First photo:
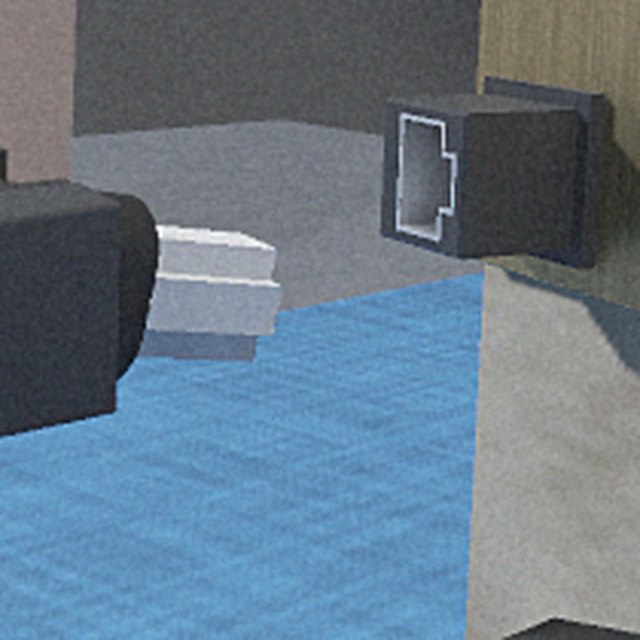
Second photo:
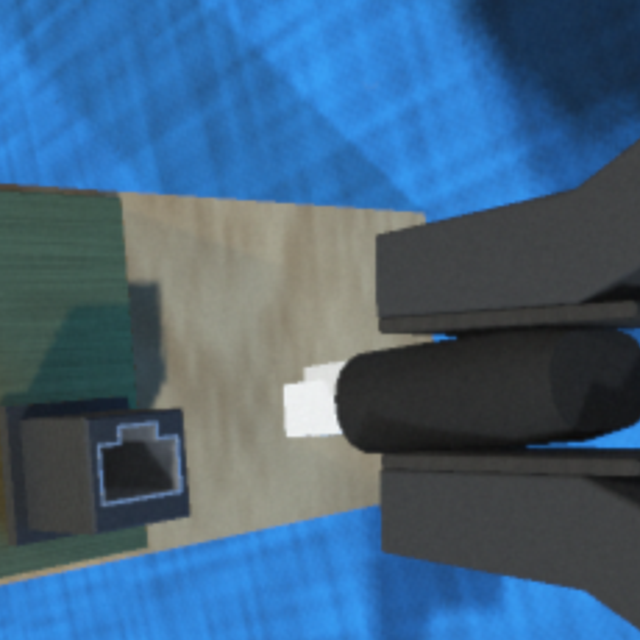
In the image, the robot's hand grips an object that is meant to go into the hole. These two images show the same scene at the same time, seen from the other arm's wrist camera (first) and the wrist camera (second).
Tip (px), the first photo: [249, 297]
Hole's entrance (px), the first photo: [420, 176]
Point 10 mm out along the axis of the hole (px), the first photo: [346, 181]
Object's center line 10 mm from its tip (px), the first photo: [164, 291]
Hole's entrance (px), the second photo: [141, 469]
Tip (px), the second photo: [321, 409]
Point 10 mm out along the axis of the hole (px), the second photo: [186, 470]
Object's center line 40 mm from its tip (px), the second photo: [542, 386]
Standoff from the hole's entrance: 25.8 mm
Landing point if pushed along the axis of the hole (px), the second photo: [195, 413]
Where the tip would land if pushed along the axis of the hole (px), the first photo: [452, 276]
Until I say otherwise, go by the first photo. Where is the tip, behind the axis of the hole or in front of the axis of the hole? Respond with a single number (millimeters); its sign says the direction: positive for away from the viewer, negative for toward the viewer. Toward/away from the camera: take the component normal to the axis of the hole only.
-4.5
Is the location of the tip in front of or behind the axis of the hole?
In front
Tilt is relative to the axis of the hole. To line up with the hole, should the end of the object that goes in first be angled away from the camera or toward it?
toward
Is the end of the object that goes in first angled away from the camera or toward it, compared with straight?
away
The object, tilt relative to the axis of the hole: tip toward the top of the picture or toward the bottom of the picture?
Down
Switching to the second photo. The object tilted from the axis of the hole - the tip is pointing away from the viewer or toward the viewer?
Away
